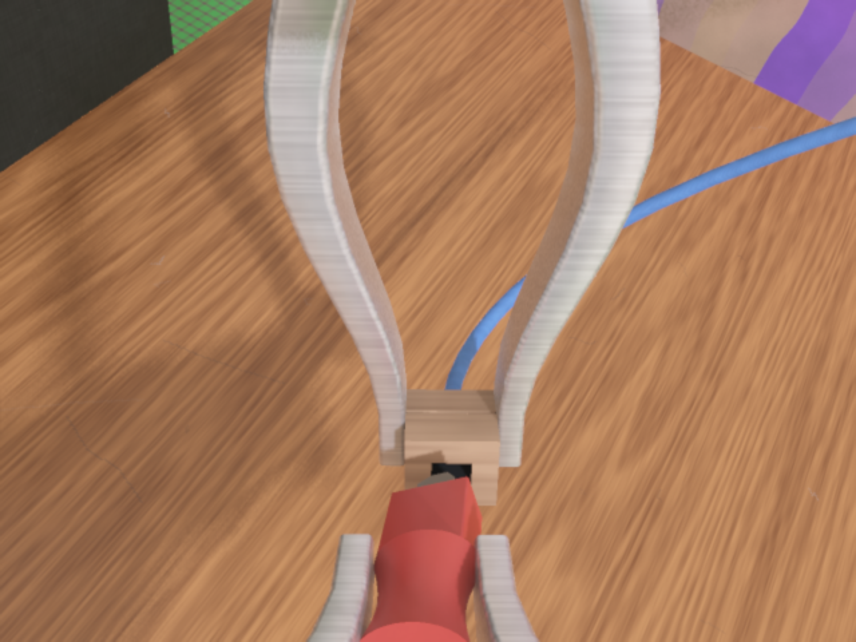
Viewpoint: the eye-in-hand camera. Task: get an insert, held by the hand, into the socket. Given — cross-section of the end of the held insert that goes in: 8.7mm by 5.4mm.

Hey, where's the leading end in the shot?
[440, 478]
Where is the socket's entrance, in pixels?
[451, 474]
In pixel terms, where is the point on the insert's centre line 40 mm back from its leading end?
[422, 598]
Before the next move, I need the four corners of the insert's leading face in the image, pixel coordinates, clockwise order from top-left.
[430, 475], [447, 472], [450, 481], [434, 484]
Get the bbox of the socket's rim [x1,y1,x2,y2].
[430, 462, 472, 485]
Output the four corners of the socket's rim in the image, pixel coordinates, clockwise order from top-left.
[431, 462], [472, 463], [471, 485], [430, 484]
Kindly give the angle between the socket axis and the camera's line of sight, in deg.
38 degrees
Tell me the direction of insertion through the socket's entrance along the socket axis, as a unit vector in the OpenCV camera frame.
[0.00, -0.46, 0.89]
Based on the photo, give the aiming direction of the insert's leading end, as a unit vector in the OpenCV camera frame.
[0.10, -0.38, 0.92]
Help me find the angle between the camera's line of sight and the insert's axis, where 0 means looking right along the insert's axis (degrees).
34 degrees
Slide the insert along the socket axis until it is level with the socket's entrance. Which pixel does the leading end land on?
[440, 464]
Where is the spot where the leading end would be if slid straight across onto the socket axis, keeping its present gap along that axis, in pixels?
[451, 488]
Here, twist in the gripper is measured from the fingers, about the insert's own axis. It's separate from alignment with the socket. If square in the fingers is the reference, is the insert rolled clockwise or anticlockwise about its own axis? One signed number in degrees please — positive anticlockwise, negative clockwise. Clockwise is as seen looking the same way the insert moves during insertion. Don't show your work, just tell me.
18
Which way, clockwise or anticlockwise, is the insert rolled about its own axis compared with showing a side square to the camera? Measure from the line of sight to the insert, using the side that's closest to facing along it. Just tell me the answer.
anticlockwise
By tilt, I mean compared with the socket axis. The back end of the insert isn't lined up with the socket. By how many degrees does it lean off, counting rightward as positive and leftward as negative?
-6°
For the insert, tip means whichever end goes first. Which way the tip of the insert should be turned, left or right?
It should be turned to the left.
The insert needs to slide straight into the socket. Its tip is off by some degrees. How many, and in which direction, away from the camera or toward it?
5 degrees, away from the camera.
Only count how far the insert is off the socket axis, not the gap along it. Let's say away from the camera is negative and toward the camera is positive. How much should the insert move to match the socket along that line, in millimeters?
-3 mm
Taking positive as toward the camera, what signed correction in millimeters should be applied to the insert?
-3 mm
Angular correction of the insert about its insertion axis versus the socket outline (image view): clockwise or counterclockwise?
clockwise
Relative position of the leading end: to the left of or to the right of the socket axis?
left
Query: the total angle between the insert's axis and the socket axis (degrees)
7 degrees
